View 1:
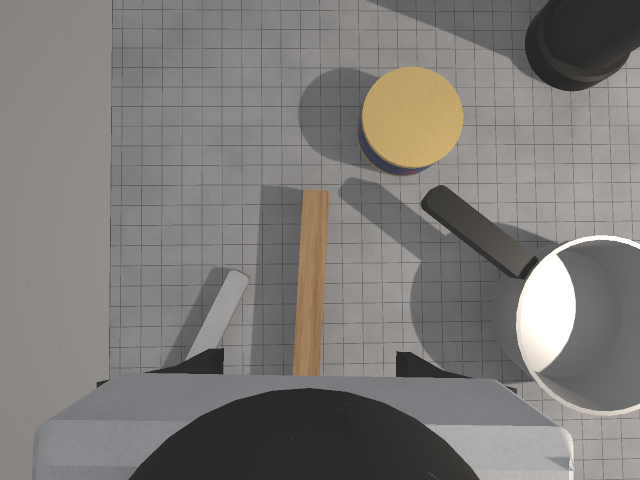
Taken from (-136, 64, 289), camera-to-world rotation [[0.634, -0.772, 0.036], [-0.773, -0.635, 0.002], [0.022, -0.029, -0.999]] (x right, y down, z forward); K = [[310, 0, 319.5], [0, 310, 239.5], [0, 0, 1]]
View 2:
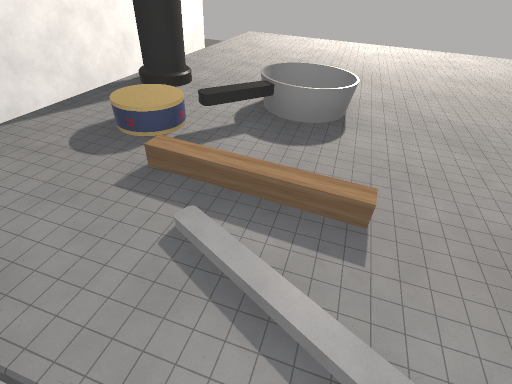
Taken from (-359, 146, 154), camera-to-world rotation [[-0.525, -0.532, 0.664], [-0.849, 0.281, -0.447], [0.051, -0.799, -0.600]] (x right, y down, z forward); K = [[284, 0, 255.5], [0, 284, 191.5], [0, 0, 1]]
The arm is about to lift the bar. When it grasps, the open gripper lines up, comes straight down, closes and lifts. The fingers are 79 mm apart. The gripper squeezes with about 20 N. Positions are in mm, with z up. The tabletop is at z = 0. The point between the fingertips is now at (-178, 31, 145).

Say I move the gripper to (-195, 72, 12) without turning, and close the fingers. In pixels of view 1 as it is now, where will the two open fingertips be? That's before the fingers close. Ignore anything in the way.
(218, 294) and (308, 296)

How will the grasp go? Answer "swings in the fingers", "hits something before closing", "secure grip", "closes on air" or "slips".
hits something before closing

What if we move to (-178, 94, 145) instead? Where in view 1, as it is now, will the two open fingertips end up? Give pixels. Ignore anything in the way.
(116, 277) and (289, 281)

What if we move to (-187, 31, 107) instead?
(233, 352) and (369, 354)

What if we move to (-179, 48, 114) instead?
(215, 325) and (357, 328)

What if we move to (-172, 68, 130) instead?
(183, 298) and (338, 301)
